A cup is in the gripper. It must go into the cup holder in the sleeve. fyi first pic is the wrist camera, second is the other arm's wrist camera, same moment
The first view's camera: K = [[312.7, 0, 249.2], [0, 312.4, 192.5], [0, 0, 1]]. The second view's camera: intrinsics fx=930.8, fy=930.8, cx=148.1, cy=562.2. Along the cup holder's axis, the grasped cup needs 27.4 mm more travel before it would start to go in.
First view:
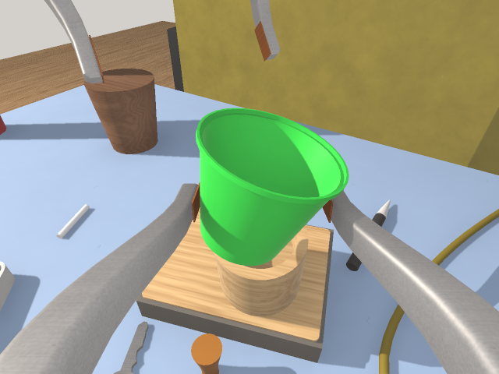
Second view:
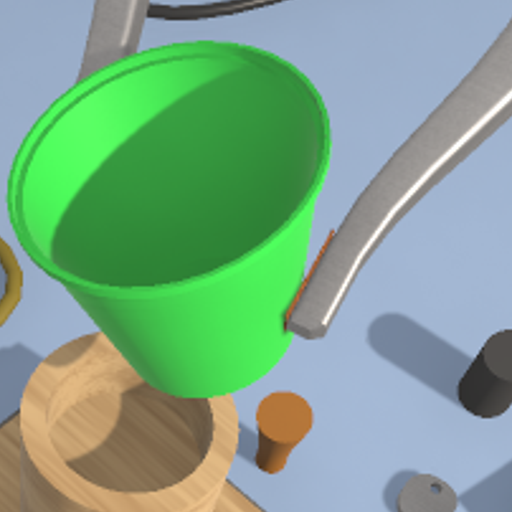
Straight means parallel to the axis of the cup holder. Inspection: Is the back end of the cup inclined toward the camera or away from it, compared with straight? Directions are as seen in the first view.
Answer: The back end is inclined 9.2° away from the camera.

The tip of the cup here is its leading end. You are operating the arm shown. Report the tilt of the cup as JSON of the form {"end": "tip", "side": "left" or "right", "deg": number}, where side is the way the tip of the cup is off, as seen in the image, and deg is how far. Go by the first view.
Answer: {"end": "tip", "side": "left", "deg": 18.2}

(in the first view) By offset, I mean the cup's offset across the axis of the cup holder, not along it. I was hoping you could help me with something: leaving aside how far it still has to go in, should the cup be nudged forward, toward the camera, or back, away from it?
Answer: back

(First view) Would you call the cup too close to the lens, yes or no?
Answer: Yes

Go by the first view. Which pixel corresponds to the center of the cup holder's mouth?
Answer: [260, 235]

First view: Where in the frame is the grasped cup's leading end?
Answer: [241, 231]

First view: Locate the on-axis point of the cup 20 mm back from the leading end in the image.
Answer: [253, 201]

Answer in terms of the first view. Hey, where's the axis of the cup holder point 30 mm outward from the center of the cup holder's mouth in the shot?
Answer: [259, 203]

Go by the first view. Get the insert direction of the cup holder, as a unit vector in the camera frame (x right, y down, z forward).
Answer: [0.03, 0.67, 0.74]

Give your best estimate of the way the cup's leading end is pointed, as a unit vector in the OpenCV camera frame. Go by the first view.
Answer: [-0.28, 0.75, 0.60]

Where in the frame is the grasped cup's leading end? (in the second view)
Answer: [209, 324]

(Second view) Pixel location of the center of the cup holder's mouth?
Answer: [130, 418]

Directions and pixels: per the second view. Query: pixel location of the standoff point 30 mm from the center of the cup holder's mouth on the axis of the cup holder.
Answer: [144, 346]

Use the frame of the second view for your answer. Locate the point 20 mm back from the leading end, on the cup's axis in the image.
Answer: [192, 267]

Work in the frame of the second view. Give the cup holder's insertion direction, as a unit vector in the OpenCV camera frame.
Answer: [-0.12, 0.41, 0.91]

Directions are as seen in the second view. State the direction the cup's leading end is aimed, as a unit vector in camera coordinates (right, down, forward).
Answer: [0.23, 0.40, 0.89]

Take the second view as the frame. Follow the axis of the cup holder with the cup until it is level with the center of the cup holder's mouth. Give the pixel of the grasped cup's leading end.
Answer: [190, 391]

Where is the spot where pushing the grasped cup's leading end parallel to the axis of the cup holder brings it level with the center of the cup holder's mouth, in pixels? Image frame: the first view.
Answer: [244, 259]

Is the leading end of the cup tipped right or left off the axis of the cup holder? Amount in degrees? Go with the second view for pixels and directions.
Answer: 19.9 deg right

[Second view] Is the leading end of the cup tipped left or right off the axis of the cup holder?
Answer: Right
